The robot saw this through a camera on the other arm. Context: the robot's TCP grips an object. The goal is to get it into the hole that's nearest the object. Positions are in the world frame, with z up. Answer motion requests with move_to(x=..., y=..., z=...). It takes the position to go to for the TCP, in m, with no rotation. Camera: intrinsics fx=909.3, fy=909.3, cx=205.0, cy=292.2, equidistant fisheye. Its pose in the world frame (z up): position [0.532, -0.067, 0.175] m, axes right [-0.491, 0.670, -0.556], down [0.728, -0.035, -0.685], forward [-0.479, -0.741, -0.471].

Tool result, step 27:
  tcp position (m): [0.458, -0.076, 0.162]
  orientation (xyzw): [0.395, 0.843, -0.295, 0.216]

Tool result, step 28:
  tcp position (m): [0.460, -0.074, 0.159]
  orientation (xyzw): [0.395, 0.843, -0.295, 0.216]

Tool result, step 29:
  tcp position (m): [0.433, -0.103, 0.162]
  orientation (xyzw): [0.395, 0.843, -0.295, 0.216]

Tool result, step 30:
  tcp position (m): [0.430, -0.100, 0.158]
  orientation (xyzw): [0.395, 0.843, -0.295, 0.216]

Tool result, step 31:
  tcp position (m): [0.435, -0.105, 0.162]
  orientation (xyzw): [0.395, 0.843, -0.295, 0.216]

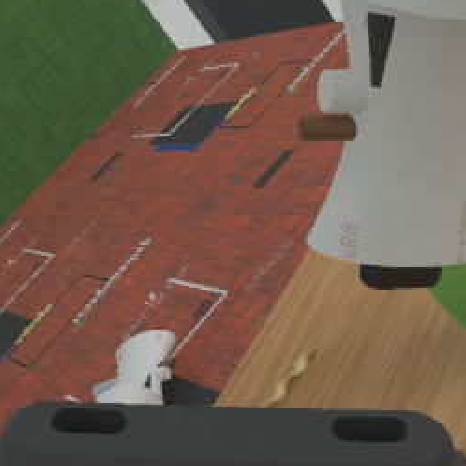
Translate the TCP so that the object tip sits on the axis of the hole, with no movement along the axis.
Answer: move_to(x=0.437, y=-0.105, z=0.162)
